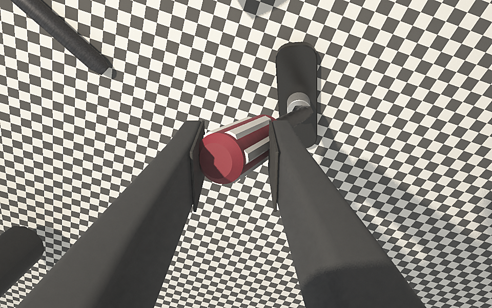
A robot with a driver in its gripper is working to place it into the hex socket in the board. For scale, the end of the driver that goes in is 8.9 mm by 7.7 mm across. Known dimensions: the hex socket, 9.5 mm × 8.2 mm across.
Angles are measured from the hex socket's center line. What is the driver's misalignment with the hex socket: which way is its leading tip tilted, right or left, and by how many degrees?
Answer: Right, 15 degrees
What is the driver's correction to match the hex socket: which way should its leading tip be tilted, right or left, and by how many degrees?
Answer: Left, 15 degrees
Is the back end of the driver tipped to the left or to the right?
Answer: left
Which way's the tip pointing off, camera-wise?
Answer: Away from the camera.
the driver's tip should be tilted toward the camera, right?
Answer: yes
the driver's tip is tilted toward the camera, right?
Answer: no
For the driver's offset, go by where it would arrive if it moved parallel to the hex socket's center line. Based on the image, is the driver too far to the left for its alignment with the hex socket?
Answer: No
